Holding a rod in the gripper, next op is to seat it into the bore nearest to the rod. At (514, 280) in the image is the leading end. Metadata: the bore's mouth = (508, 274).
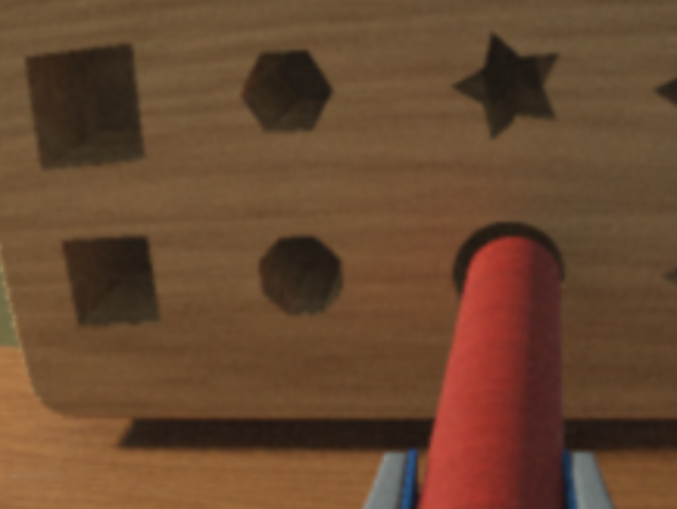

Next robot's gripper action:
Swing the rod's tail end 4° to the right, pivoting on its leading end. Then push it straight in.
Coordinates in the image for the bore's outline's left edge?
(452, 277)
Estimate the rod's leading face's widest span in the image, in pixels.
93
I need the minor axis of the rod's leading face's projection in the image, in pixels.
84
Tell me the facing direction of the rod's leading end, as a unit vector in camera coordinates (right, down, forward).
[0.06, -0.52, 0.85]
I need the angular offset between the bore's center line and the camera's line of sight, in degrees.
22
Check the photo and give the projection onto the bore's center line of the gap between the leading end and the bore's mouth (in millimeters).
4.1
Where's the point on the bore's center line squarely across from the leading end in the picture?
(509, 280)
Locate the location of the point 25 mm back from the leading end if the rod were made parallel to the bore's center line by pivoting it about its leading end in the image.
(517, 326)
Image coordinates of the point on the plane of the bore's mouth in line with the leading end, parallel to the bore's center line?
(514, 274)
